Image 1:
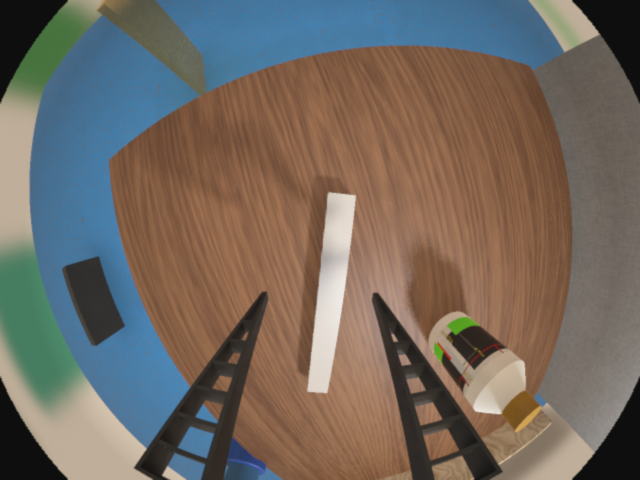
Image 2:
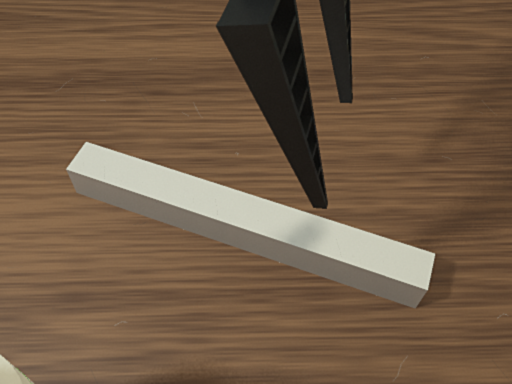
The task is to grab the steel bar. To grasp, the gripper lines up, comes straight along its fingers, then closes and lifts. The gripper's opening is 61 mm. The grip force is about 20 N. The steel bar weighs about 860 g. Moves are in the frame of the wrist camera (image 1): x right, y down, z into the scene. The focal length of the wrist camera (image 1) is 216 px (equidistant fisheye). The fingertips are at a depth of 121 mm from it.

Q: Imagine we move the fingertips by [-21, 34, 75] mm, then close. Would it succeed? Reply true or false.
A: false

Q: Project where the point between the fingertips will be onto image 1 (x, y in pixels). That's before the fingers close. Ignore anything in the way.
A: [297, 311]

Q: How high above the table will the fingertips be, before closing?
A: 12 mm

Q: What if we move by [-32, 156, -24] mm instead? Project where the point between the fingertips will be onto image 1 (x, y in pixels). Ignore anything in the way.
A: [279, 474]

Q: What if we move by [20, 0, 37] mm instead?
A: [346, 284]
